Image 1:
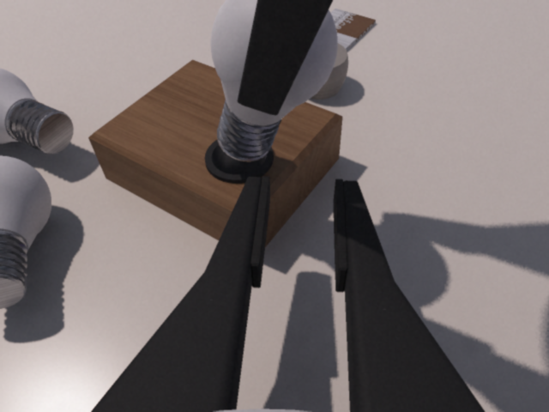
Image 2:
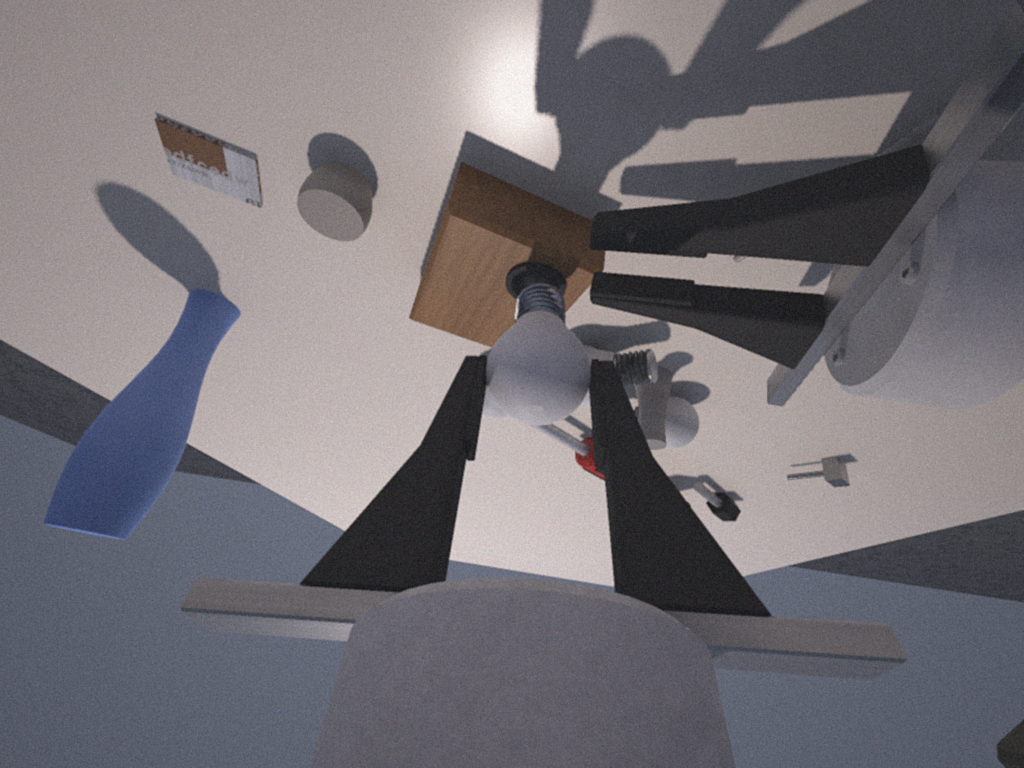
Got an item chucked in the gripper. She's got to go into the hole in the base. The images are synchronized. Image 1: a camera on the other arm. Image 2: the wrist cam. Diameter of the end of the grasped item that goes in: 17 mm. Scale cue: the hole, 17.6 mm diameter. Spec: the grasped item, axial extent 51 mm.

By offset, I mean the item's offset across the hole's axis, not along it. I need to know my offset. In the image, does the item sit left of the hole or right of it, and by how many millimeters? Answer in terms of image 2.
Right of it, 2.9 mm
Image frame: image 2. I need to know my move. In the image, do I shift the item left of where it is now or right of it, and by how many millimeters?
Left of it, 2.9 mm
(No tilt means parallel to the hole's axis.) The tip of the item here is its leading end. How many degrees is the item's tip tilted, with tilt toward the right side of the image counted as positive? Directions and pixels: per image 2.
-3°
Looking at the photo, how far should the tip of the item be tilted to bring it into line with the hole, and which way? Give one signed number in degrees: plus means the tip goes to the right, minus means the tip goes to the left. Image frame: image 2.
3°
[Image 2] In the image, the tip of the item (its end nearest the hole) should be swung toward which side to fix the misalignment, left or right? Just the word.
right
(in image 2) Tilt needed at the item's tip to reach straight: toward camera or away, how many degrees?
Toward, 18°
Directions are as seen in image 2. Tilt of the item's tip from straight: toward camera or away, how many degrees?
Away, 18°
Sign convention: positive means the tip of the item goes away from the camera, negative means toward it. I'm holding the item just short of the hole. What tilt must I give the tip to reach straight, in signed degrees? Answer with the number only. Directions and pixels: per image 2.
-18
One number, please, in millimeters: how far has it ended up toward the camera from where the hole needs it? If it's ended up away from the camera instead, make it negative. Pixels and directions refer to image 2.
+3.3 mm
